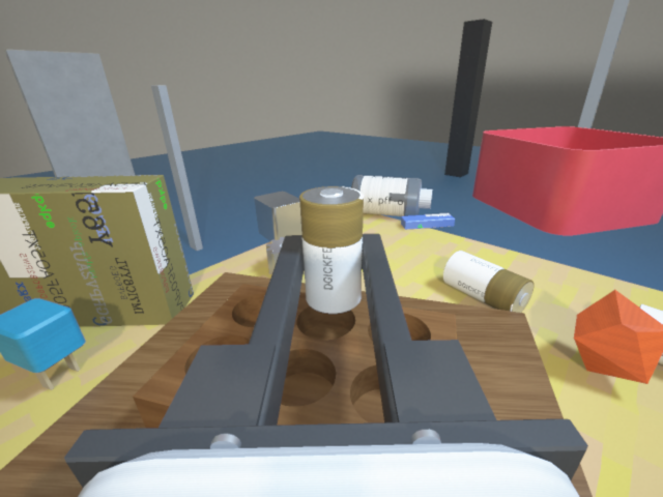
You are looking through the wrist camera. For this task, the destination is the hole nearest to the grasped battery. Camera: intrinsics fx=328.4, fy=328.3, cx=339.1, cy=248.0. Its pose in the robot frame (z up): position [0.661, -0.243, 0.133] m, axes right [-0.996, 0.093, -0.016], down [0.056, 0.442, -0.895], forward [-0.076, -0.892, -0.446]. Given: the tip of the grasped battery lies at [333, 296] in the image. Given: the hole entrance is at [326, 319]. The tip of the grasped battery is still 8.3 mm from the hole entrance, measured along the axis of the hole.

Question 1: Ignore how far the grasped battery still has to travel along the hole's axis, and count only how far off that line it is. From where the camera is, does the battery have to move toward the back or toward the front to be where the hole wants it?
front

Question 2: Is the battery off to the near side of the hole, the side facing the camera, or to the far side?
far

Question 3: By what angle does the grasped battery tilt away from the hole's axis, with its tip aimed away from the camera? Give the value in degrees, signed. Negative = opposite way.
0

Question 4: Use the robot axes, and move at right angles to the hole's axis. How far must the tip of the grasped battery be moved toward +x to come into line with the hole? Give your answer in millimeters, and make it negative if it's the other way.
4

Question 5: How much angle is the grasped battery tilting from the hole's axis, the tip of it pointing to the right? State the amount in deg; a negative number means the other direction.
0

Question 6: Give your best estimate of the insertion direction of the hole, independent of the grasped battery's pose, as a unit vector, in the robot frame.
[0.00, 0.00, -1.00]

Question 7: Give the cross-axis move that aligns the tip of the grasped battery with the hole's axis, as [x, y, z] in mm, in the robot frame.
[4.1, 6.1, 0.0]

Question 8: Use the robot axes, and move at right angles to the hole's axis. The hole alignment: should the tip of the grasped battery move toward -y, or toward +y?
+y
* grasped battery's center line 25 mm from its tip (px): [332, 249]
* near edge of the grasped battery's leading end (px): [334, 313]
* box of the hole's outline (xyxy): [296, 302, 355, 339]
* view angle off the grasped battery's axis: 55 deg
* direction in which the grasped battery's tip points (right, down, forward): [0.01, 0.90, 0.45]
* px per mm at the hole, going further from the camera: 1.4
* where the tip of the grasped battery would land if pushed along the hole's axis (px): [334, 311]
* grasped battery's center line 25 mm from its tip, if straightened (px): [332, 249]
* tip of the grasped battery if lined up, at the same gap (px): [325, 305]
